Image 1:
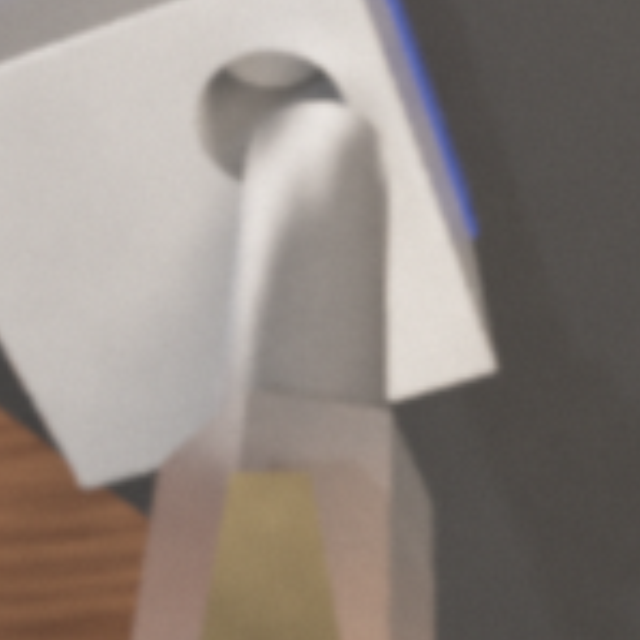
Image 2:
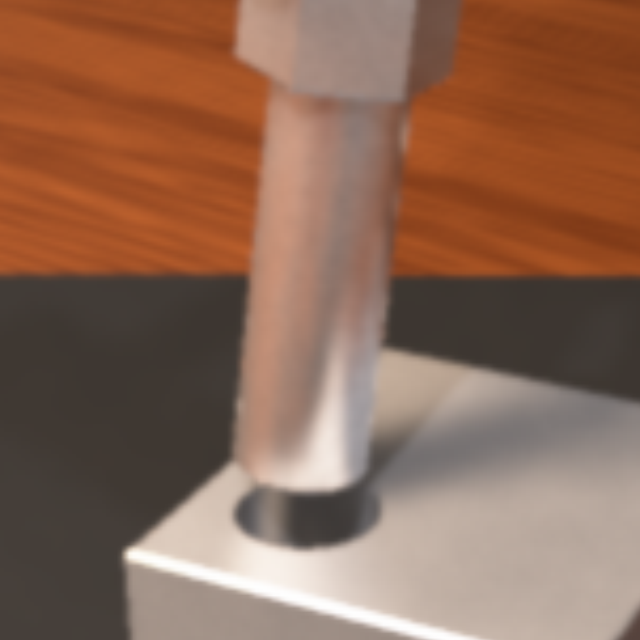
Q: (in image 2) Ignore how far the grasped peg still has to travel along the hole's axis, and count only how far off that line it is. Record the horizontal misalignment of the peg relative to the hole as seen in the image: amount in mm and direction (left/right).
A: 0.9 mm left
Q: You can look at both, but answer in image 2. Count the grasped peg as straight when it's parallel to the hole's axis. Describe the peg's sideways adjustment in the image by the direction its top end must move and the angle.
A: Left, 8°
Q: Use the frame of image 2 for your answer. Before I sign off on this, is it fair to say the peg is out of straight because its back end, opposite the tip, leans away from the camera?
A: Yes
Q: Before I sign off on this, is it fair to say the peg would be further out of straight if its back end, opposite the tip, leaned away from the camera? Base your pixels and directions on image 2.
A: Yes
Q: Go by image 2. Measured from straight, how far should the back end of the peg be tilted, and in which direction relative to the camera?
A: 2°, toward the camera
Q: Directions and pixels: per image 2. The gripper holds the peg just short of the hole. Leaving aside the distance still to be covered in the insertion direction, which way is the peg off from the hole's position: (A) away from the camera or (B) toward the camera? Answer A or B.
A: A
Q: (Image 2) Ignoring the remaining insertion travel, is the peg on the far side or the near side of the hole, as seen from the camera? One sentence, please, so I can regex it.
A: It is on the far side.
